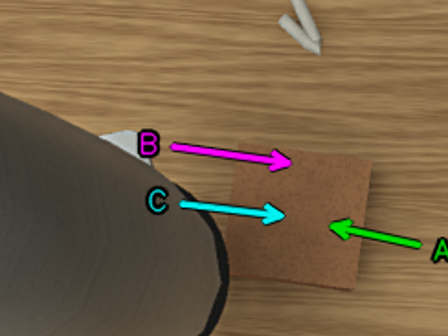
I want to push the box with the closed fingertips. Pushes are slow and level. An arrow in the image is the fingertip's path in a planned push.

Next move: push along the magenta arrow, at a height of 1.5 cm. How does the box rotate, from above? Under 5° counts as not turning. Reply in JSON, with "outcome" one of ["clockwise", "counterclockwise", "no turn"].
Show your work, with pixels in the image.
The push goes from (173, 146) to (287, 162).
In the image, it goes mostly right.
The center of mass is at (294, 218).
The push's line passes above the center of mass.
Pushing right, above the center of mass, turns it clockwise.
Answer: {"outcome": "clockwise"}
